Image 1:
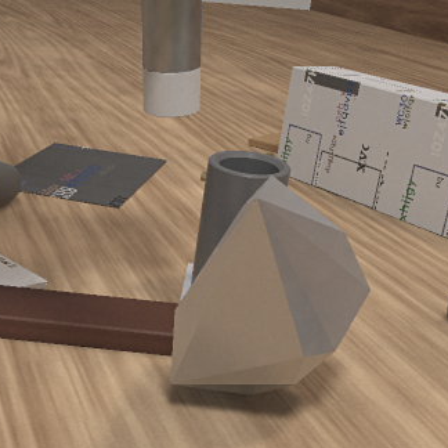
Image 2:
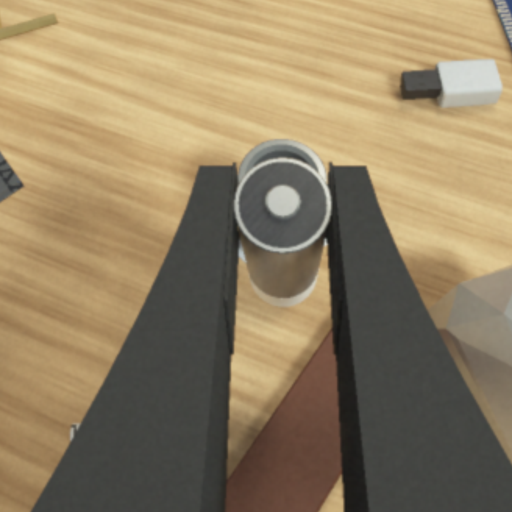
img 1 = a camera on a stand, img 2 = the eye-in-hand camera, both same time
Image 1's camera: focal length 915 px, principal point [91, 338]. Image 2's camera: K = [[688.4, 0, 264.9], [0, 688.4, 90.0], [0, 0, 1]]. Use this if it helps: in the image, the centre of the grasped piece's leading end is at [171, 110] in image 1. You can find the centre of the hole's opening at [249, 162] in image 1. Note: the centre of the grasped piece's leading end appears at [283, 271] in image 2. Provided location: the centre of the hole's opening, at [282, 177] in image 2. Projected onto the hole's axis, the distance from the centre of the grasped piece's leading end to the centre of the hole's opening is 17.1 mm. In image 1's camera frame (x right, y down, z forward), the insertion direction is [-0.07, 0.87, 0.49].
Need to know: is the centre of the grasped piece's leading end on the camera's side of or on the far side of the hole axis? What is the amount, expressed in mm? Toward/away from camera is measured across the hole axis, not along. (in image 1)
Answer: Camera's side, 19.1 mm
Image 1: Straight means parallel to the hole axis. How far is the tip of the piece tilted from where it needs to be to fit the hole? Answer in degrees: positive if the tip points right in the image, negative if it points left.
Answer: +6.3°
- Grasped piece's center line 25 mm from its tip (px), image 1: [171, 6]
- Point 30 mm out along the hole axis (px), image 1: [267, 52]
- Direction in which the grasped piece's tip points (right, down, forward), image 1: [0.04, 0.86, 0.50]
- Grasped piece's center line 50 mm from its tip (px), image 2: [282, 203]
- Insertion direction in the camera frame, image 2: [-0.02, 0.53, 0.85]
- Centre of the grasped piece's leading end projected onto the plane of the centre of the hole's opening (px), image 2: [279, 294]
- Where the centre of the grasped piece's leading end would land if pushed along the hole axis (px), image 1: [163, 174]
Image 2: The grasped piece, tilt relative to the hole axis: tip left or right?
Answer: Right
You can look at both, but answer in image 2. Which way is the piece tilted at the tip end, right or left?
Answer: Right
